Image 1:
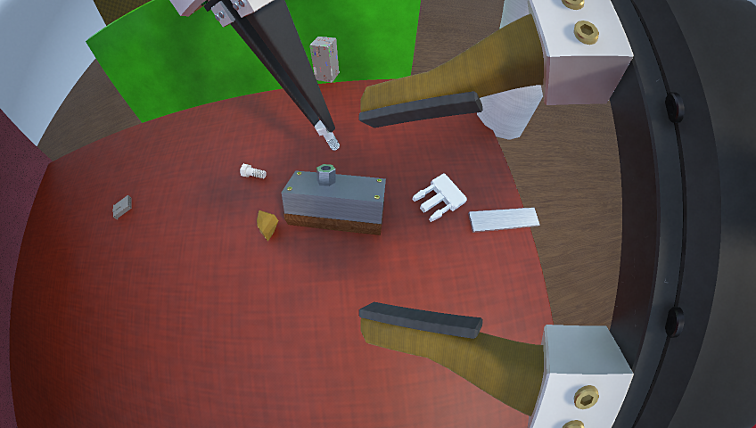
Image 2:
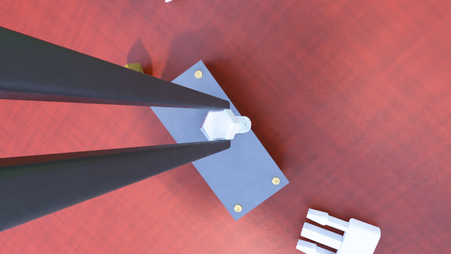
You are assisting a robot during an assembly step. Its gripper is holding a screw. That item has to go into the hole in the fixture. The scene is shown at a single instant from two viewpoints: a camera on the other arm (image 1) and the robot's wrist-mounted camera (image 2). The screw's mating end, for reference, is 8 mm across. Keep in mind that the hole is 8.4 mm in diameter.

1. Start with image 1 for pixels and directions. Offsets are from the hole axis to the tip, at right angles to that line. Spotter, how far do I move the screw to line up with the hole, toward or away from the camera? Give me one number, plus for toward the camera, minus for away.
+10.2 mm

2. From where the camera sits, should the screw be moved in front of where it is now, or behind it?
in front

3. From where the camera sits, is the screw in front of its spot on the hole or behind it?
behind

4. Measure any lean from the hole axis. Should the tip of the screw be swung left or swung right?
It should be swung left.

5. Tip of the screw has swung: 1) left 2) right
2

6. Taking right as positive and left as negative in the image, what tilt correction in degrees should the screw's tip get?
-24°

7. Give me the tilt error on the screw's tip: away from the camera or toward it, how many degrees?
Away from the camera, 17°

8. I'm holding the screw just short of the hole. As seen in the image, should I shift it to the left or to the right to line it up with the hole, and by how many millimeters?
To the left, 8.3 mm

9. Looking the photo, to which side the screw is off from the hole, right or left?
Right

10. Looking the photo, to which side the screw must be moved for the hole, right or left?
Left
